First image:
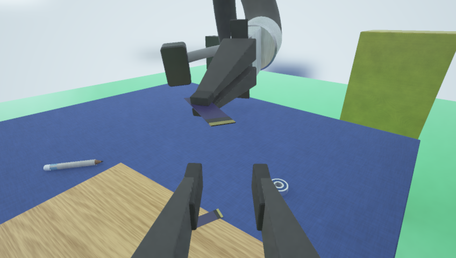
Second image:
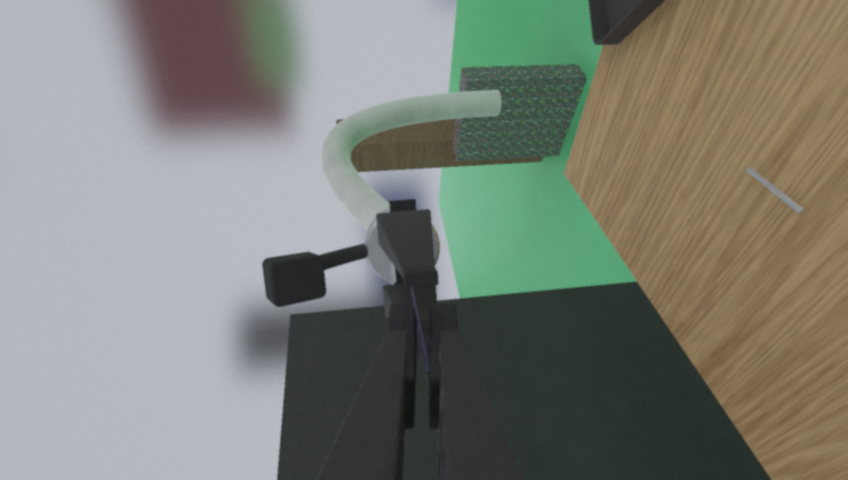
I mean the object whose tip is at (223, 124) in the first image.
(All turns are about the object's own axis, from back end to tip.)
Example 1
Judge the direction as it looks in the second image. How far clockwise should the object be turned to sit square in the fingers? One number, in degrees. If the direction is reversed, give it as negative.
+13
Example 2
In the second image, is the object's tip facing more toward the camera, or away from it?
Away
